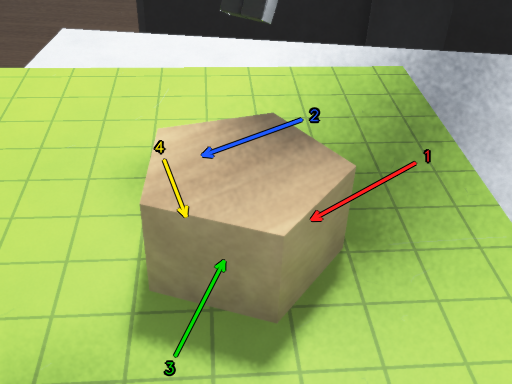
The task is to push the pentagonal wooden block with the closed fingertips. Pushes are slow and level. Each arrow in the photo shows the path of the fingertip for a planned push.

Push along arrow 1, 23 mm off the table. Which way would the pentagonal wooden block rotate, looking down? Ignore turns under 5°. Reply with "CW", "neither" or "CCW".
CW

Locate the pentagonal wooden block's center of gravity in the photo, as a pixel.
(241, 207)
